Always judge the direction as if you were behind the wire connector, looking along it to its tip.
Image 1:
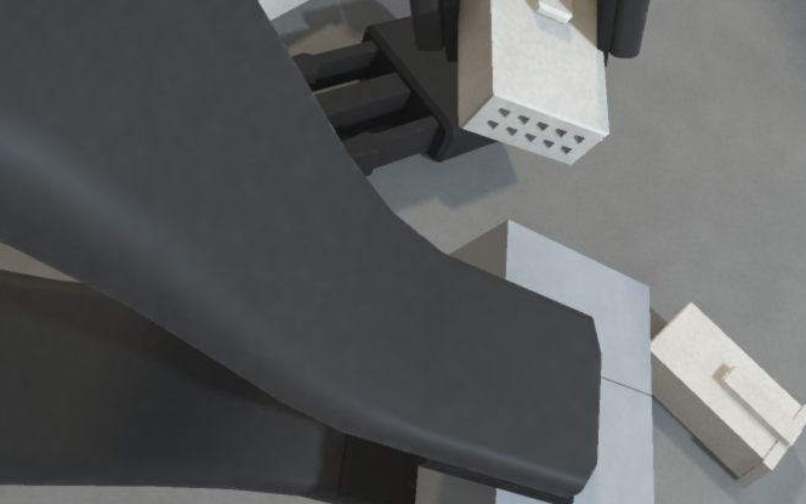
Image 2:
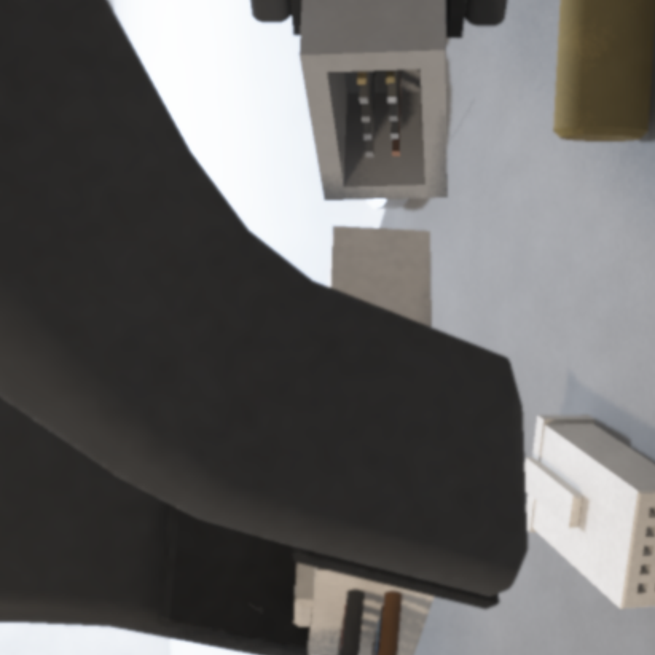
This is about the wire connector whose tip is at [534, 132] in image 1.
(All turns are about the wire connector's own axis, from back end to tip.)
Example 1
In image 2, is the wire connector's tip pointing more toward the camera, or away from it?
Away
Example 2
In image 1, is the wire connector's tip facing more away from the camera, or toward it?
Toward
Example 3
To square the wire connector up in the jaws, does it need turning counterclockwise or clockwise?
Clockwise
